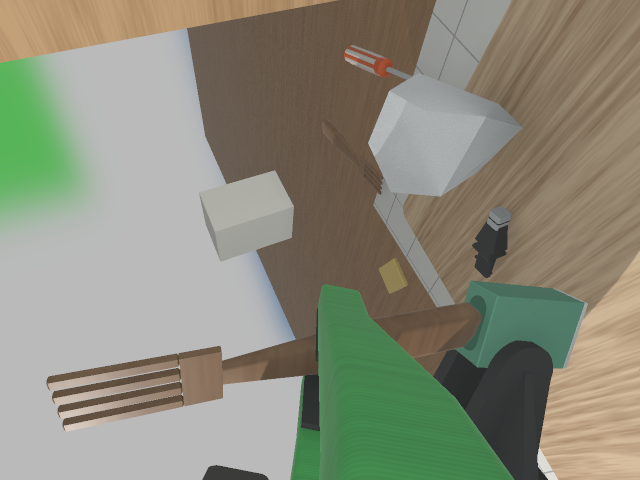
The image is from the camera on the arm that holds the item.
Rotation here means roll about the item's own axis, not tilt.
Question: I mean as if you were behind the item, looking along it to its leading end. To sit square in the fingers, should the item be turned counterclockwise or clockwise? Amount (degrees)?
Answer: counterclockwise, 20°
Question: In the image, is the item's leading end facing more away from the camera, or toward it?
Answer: away
